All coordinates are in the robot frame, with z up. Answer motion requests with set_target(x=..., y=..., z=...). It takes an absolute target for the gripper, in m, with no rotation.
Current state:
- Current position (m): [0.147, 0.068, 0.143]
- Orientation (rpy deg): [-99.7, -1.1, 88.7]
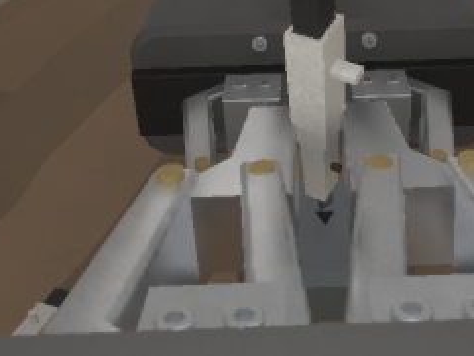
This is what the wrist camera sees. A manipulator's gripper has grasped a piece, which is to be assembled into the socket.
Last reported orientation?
[-99.7, -1.1, 88.7]
